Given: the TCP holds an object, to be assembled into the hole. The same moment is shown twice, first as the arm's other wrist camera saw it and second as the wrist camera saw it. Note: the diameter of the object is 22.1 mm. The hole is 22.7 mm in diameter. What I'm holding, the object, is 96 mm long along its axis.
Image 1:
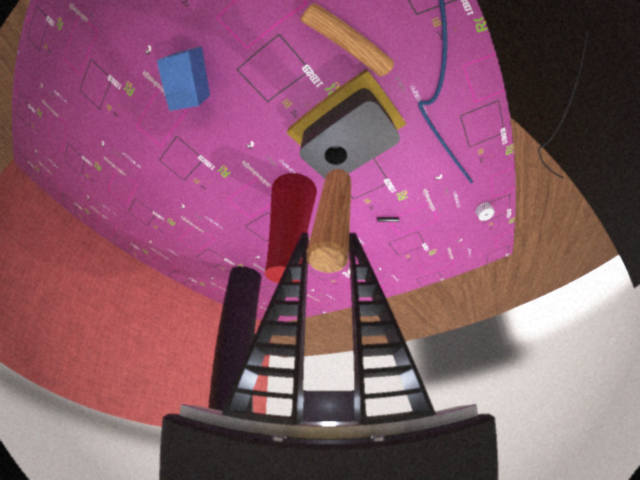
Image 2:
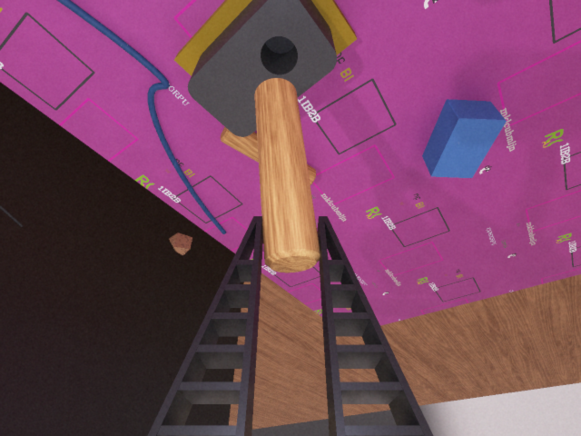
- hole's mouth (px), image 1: x=335, y=155
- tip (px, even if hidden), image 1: x=338, y=180
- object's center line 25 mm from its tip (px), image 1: x=336, y=194
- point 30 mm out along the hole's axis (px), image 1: x=336, y=173
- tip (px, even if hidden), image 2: x=275, y=93
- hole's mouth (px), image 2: x=279, y=56
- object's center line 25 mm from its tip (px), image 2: x=279, y=128
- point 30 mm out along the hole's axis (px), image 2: x=277, y=78
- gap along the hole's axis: 42 mm
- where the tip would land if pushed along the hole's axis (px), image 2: x=277, y=60
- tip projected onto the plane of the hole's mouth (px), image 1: x=337, y=153
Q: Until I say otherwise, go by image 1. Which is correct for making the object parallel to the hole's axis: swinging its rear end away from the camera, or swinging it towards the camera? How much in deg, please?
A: 14° away
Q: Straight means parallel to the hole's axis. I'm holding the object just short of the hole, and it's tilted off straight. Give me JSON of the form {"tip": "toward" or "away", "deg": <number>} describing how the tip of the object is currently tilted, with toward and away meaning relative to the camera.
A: {"tip": "away", "deg": 14}
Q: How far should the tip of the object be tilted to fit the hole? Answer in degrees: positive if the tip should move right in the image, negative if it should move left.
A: -5°
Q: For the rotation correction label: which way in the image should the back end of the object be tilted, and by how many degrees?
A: Right, 5°
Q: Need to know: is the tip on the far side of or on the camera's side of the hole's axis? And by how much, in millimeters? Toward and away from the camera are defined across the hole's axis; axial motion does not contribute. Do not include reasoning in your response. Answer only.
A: 2 mm to the camera's side
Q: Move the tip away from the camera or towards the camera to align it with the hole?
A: away
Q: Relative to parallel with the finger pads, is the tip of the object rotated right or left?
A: right
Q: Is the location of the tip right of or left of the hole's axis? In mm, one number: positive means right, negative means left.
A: 1
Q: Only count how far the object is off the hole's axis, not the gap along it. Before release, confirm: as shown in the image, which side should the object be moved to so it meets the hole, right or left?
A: Left
